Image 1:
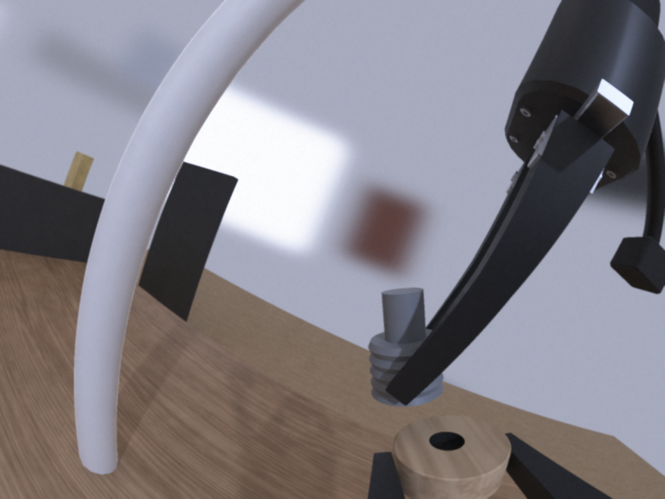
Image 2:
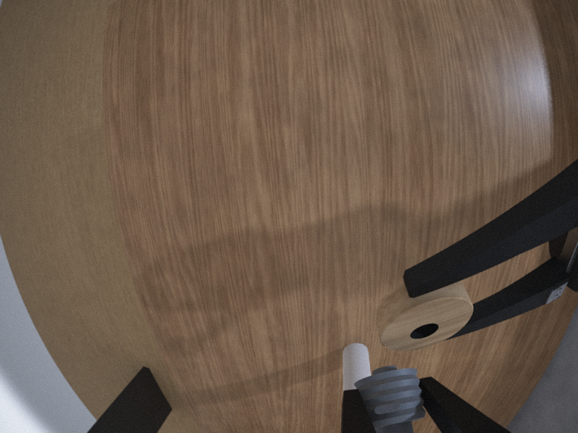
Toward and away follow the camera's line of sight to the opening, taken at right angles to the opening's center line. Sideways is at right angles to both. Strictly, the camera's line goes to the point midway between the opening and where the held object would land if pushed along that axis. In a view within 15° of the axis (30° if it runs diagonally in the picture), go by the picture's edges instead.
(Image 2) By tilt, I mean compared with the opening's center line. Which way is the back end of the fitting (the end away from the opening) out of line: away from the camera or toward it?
Away from the camera
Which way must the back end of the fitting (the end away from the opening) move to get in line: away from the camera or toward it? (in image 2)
Toward it
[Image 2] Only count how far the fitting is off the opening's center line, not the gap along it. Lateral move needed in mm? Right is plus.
26 mm
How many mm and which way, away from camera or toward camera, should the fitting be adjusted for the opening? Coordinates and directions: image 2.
13 mm toward the camera.
